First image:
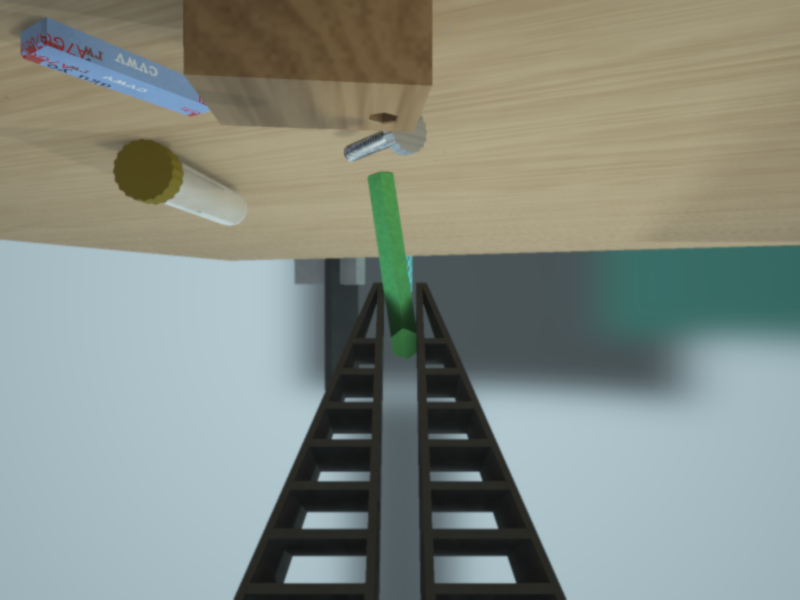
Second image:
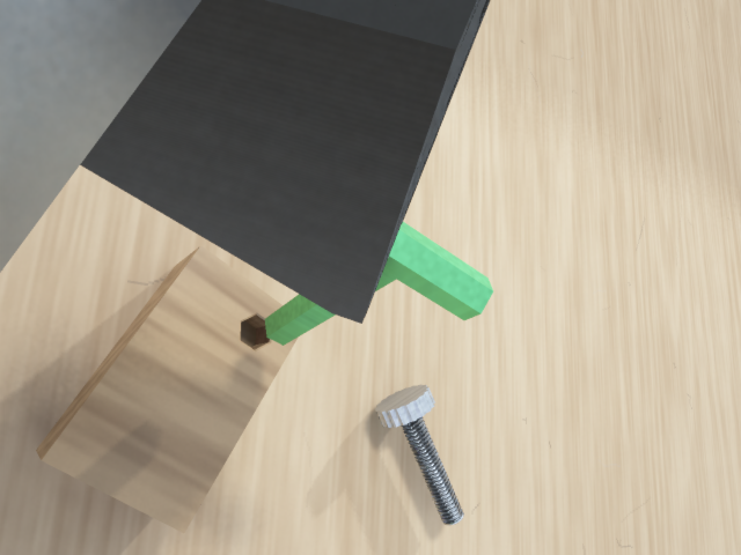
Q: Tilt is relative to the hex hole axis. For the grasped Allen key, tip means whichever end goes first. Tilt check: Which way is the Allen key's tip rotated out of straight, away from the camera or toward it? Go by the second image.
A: The tip is rotated 3° toward the camera.
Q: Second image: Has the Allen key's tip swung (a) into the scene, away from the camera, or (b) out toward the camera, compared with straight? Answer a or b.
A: b
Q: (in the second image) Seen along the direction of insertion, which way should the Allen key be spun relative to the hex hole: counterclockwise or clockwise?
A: It should be spun clockwise.
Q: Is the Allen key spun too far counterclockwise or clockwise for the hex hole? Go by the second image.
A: Counterclockwise
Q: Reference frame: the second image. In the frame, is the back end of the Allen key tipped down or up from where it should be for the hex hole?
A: up
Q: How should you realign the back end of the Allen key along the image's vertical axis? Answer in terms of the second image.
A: Tilt it down
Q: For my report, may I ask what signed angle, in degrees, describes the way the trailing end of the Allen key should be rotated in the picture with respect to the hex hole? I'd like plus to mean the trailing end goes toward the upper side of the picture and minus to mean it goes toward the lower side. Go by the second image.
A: -9°
